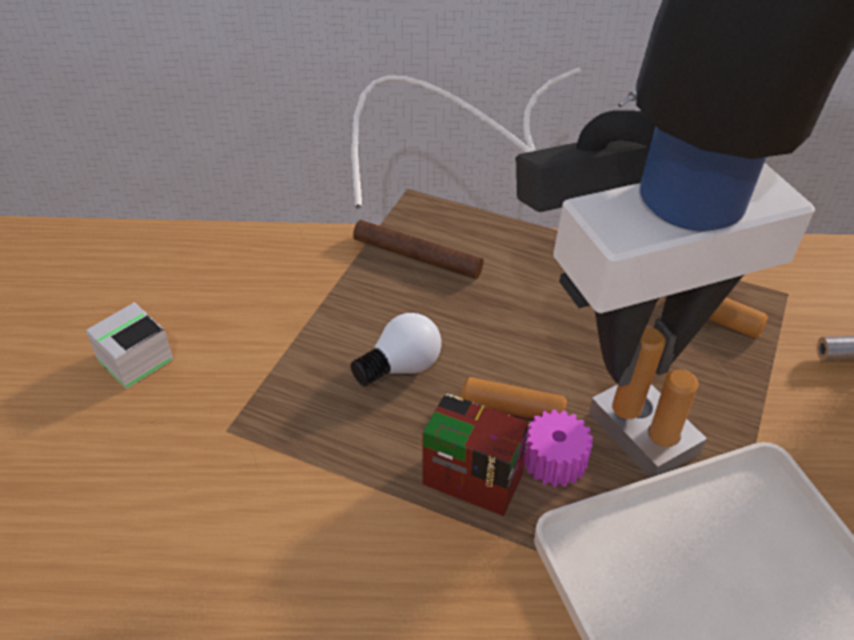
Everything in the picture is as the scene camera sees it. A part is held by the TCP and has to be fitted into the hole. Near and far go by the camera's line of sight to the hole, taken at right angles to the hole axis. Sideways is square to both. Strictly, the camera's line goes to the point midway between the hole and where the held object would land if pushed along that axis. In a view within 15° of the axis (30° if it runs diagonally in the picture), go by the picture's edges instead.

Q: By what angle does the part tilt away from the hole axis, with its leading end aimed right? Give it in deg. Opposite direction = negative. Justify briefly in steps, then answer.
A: Leading end at (626, 409)
50 mm back along its center line: (646, 347)
If it were straight, that would be at (642, 348)
The difference has a component of 3.1 px right
At about 2.05 px/mm, that's 3.1 / 2.05 = 1.5 mm
Its top leans asin(1.5 / 50) = 2° that way, so its leading end points left
So: -2
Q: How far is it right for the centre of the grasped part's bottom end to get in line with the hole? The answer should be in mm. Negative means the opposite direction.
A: 5.3
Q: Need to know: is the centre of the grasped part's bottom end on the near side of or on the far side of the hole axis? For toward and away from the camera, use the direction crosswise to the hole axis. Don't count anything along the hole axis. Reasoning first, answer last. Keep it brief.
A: Leading end at (626, 409), hole at (637, 405)
Gap along the axis ≈ 4.0 mm
Pushed straight in, it lands at (624, 414)
Its miss has a component of 11.6 px to the near side
Scale that way ≈ 1.39 px/mm
Offset = 11.6 / 1.39 = 8.3 mm
So: near side
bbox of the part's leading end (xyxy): [614, 401, 637, 418]
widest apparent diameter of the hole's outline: 31 px
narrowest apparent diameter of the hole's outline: 23 px
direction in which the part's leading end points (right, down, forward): [-0.04, 0.71, 0.71]
